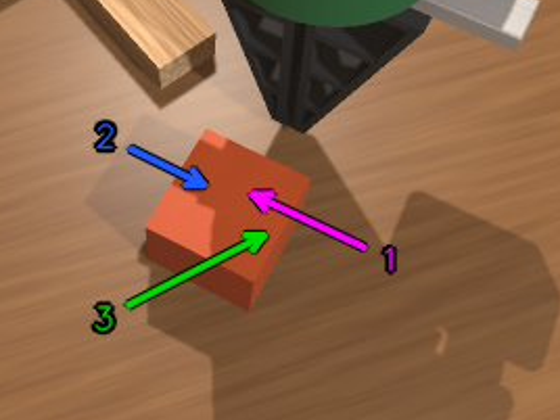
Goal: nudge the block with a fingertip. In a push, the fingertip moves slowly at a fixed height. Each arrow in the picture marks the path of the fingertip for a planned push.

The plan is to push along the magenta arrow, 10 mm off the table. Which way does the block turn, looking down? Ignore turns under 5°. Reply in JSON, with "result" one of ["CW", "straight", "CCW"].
{"result": "CCW"}
